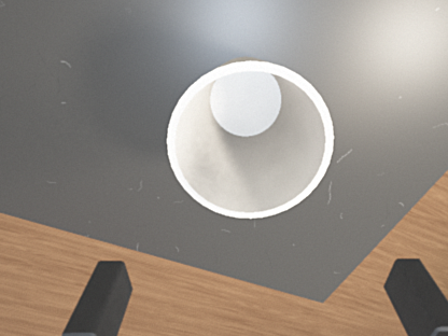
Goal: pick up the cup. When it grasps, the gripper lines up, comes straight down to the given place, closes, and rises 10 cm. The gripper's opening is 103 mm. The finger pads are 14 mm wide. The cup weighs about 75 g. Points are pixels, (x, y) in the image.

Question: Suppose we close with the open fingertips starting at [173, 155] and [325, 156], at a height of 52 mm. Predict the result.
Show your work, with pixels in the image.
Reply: Way in: clear.
The fingers overlap it by 40 mm from their tips.
Width at the pads: 77 mm
Once gripped, the pads press on it about 20° from head-on.
Weight: about 75 g
Center of mass: [247, 120], 22 mm horizontally from the middle of where it's gripped
The pads can hold that.
Answer: It's held firmly, and lifts cleanly.
